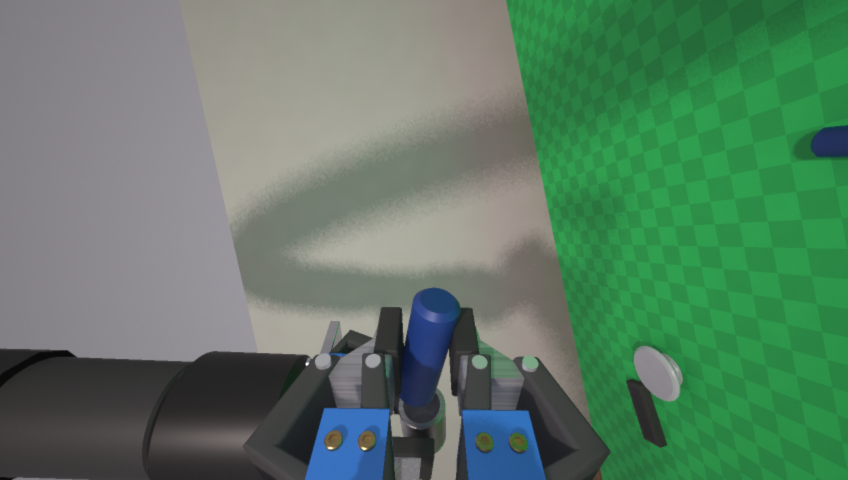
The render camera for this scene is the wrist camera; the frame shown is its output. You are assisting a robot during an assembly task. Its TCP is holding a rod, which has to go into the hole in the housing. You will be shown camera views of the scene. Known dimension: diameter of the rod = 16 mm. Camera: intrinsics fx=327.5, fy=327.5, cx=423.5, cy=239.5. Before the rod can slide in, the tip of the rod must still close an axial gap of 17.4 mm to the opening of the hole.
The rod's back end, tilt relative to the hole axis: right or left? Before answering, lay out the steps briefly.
Tip at [415, 390]
50 mm back along its center line: [437, 302]
If it were straight, that would be at [404, 303]
The difference has a component of 32.3 px right
At about 3.06 px/mm, that's 32.3 / 3.06 = 10.6 mm
Its back end leans asin(10.6 / 50) = 12° that way, so its tip points left
=> right

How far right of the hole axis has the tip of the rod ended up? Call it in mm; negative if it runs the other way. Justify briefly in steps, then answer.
Tip at [415, 390], hole at [421, 404]
Gap along the axis ≈ 17.4 mm
Pushed straight in, it lands at [417, 412]
Its miss has a component of 4.6 px left
Scale that way ≈ 2.25 px/mm
Offset = 4.6 / 2.25 = 2.0 mm
=> -2.0

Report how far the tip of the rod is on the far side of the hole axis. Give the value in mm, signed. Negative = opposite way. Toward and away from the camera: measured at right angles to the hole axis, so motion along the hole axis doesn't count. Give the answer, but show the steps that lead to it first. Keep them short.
Tip at [415, 390], hole at [421, 404]
Gap along the axis ≈ 17.4 mm
Pushed straight in, it lands at [417, 412]
Its miss has a component of 8.1 px toward the camera
Scale that way ≈ 2.21 px/mm
Offset = 8.1 / 2.21 = 3.7 mm
=> -3.7

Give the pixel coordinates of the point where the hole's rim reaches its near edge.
[423, 423]

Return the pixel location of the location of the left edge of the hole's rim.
[403, 406]

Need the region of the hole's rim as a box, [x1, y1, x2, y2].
[403, 387, 440, 423]

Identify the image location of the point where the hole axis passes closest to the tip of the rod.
[419, 381]
